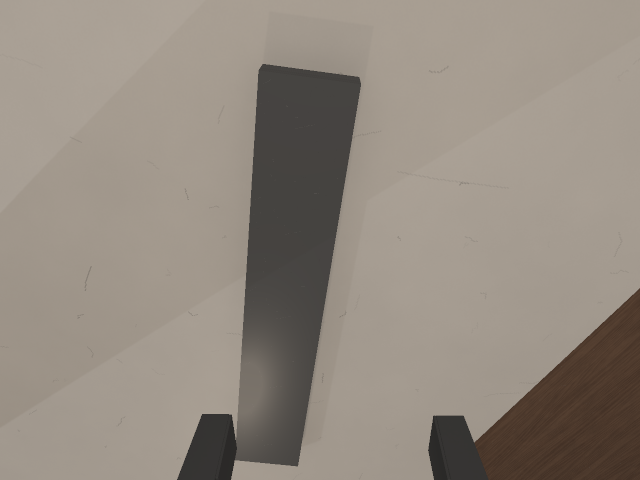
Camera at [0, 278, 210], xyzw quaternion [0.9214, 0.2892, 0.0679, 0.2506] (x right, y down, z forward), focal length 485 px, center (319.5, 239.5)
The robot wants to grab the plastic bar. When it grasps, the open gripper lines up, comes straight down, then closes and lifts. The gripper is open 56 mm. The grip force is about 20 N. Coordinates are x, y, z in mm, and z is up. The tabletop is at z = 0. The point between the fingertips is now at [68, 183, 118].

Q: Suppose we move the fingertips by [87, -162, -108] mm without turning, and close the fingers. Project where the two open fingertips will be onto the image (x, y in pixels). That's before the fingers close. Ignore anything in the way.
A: [256, 476] and [340, 477]

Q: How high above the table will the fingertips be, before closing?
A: 9 mm

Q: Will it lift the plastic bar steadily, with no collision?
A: No
